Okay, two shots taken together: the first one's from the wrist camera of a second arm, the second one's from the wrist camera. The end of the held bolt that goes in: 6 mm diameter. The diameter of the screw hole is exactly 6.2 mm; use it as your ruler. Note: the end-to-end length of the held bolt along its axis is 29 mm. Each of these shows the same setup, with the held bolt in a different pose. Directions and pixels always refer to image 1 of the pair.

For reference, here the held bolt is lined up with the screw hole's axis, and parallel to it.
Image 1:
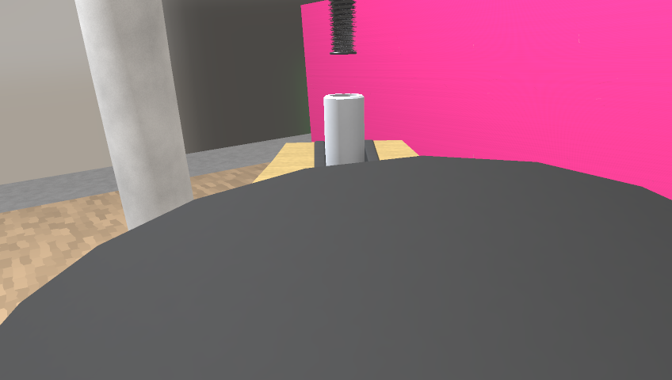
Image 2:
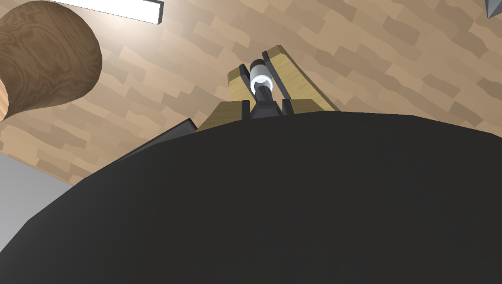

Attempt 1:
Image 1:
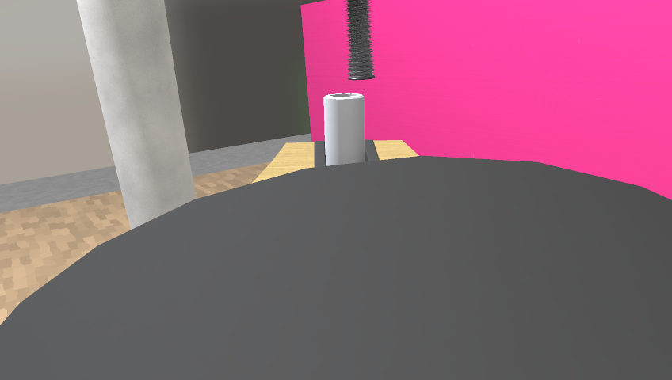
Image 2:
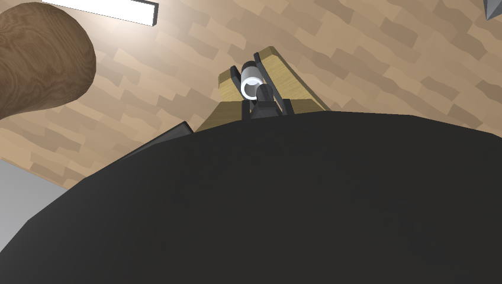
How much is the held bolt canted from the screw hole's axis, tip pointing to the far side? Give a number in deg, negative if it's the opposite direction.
2

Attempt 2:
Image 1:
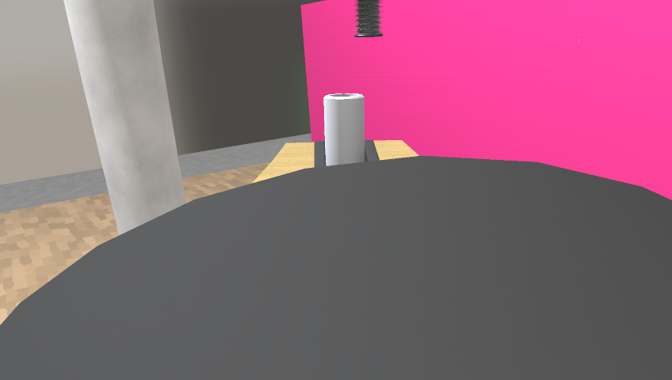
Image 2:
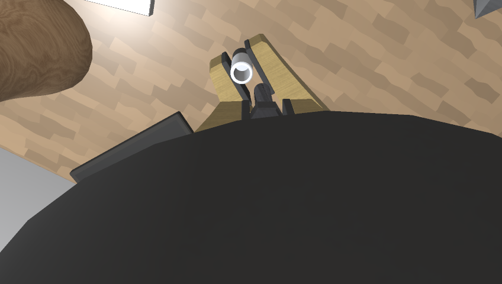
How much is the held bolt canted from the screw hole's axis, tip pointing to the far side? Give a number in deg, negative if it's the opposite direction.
3

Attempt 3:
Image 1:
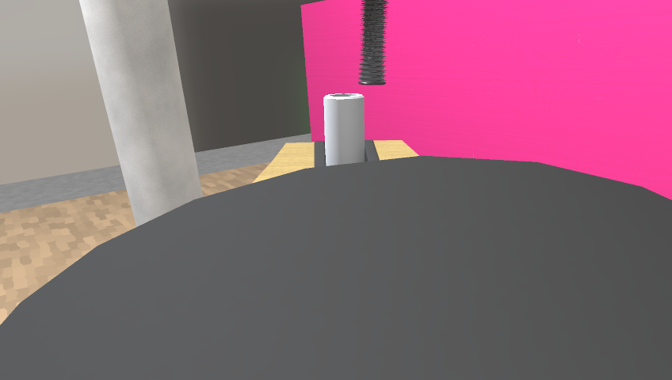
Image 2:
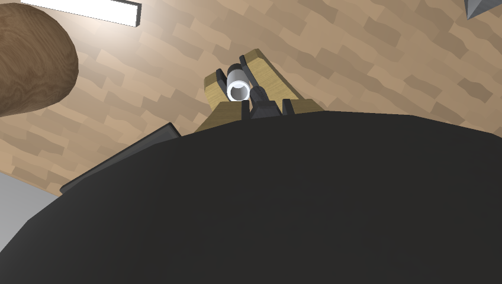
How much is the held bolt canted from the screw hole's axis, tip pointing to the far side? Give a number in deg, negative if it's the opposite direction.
1
